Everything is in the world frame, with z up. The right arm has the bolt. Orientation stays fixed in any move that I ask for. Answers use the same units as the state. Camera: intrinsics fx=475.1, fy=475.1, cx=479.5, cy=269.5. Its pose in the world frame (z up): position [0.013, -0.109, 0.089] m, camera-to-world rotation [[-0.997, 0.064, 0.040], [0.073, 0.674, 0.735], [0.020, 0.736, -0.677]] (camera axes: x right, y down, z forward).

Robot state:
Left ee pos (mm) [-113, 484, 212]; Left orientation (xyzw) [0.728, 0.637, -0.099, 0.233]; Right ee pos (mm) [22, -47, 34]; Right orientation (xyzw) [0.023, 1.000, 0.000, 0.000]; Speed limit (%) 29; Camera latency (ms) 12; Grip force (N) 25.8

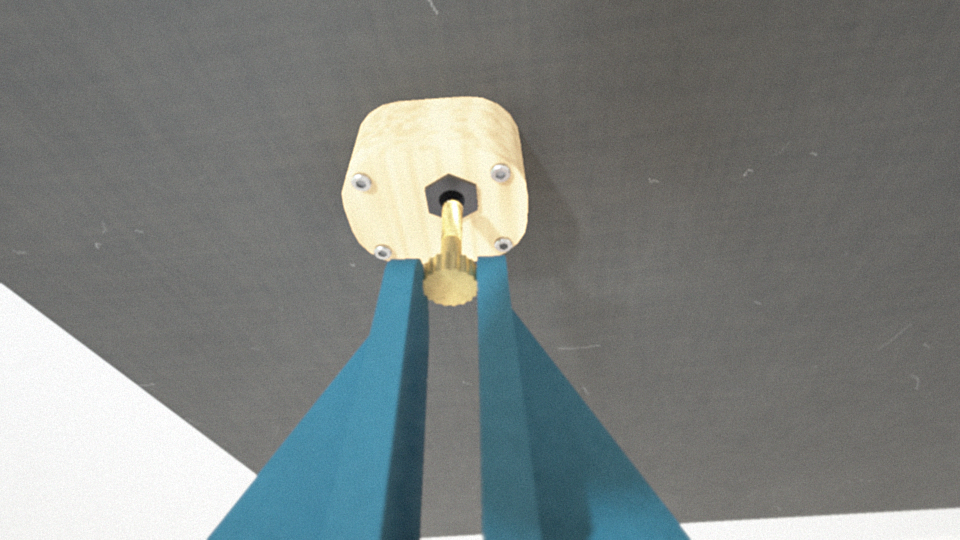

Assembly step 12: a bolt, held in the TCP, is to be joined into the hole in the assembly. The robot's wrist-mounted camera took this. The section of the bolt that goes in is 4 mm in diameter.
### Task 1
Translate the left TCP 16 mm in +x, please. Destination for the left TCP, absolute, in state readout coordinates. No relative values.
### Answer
[-97, 484, 212]
